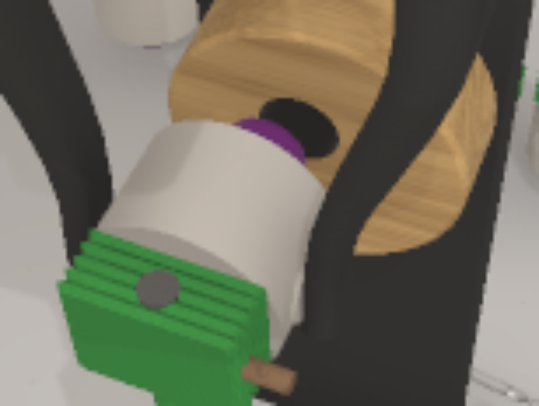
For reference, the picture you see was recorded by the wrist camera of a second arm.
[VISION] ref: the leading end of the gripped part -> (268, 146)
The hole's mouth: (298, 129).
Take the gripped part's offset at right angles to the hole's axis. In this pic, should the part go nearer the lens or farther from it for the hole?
Farther

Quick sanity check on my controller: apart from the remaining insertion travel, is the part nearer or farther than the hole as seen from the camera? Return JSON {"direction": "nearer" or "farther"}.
{"direction": "nearer"}

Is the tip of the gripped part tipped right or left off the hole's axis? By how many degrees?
right, 2°

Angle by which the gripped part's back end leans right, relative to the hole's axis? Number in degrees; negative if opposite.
-2
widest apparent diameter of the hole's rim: 86 px
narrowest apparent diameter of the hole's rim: 53 px
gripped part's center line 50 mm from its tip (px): (156, 346)
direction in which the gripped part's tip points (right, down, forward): [0.36, -0.76, 0.54]
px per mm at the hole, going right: 4.9
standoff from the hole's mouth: 10.4 mm
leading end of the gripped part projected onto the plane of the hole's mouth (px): (287, 109)
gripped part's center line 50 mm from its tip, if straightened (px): (165, 349)
